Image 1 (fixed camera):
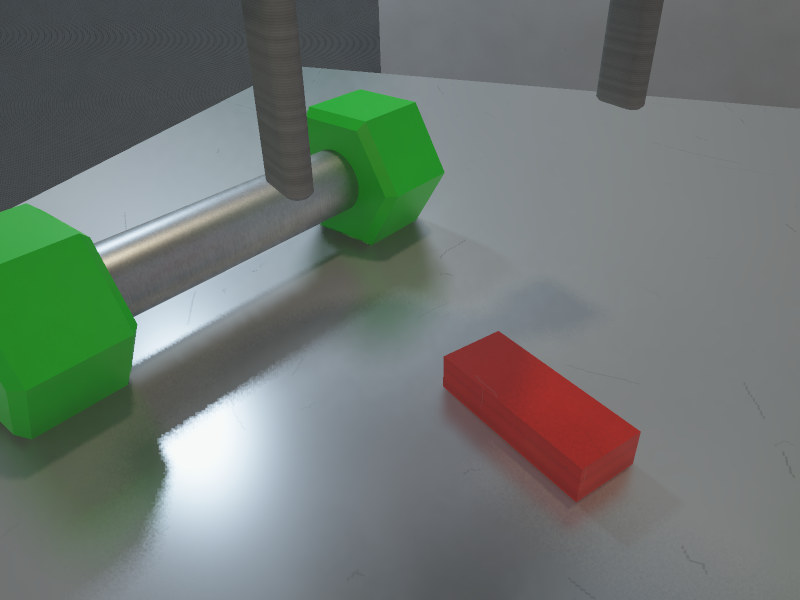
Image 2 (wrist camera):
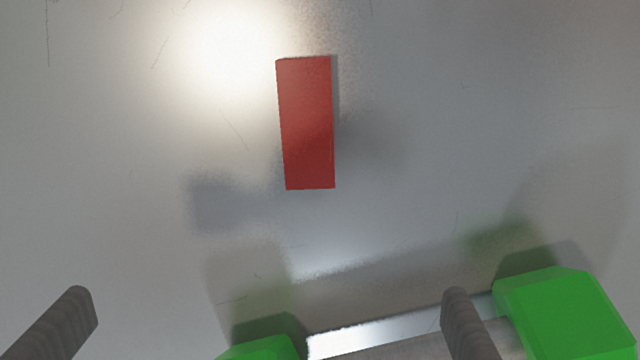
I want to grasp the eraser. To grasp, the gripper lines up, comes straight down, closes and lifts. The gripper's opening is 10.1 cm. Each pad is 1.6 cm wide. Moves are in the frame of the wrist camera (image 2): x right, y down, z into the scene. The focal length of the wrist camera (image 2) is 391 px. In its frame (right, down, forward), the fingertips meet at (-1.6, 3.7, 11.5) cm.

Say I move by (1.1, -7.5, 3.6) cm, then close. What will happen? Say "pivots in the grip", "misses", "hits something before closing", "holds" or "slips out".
holds
